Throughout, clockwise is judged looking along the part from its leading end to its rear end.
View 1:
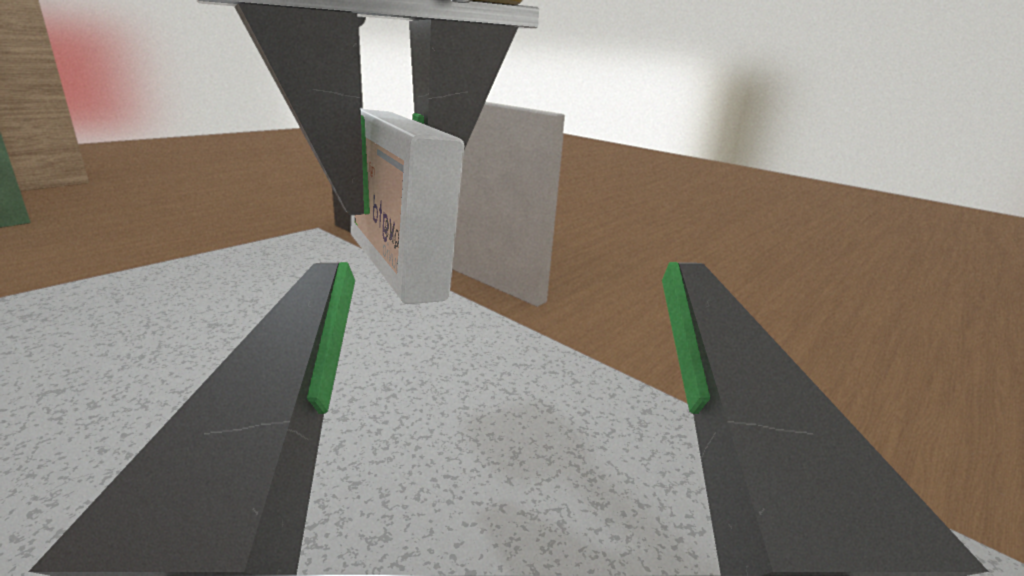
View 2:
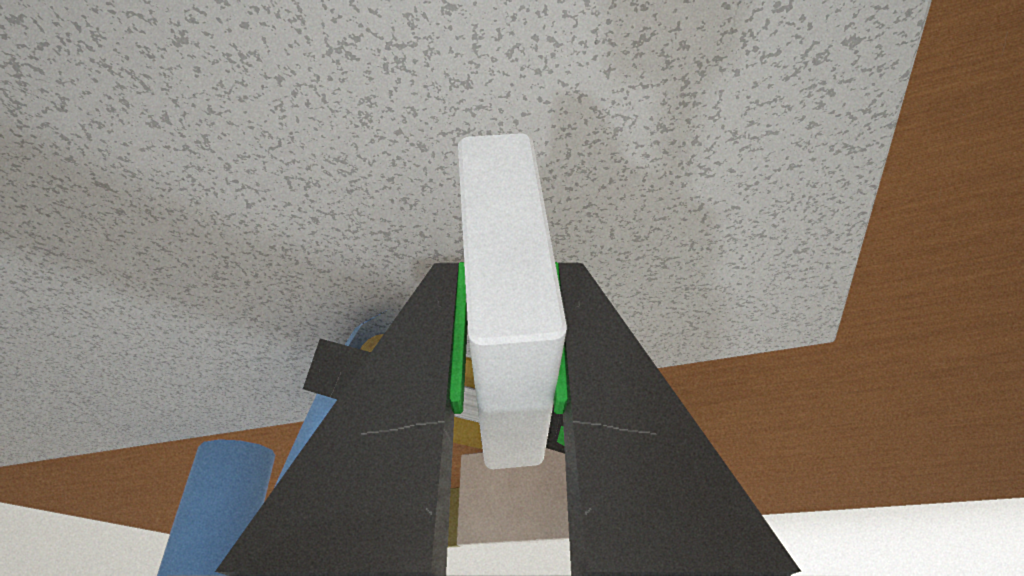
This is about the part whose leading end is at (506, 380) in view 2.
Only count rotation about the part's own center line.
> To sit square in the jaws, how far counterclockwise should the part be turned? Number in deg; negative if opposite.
+5.3
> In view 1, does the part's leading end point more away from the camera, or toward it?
Toward
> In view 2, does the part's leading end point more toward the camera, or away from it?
Away
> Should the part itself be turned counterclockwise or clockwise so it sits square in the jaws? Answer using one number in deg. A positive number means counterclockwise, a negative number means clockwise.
+5.3
